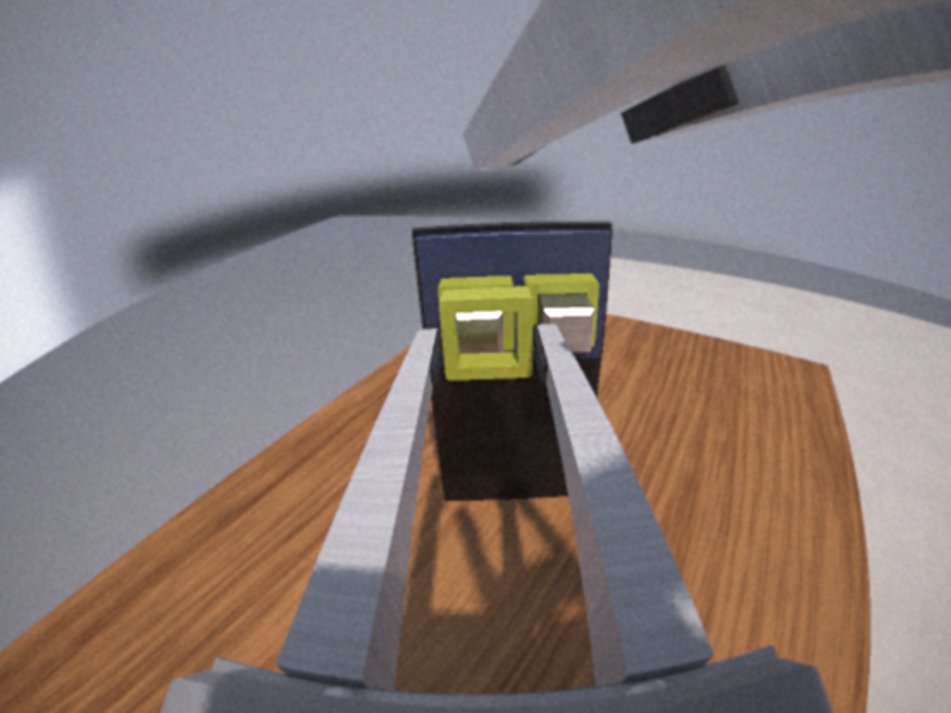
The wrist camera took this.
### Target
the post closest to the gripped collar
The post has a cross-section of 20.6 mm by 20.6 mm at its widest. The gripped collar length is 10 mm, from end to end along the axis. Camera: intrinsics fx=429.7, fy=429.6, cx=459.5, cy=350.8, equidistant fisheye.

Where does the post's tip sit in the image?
[477, 337]

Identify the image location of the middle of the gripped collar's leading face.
[487, 327]

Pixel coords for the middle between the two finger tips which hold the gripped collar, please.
[487, 333]

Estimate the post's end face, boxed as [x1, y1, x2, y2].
[455, 317, 498, 356]

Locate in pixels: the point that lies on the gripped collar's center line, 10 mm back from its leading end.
[487, 340]

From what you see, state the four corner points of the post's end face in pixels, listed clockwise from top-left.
[455, 319], [497, 317], [498, 354], [458, 356]

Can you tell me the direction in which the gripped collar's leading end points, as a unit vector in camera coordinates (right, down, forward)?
[0.04, -0.49, 0.87]

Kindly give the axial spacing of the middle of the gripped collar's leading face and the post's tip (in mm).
8.2

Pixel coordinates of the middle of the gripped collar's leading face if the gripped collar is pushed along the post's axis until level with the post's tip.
[486, 318]

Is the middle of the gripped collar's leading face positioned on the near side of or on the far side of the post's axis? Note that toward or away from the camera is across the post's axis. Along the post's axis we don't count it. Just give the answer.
Near side

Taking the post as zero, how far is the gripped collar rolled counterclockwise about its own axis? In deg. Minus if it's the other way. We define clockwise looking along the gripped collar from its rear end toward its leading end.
0.0

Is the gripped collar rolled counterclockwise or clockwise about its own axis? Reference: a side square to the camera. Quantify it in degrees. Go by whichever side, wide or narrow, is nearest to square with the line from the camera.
0.0 deg
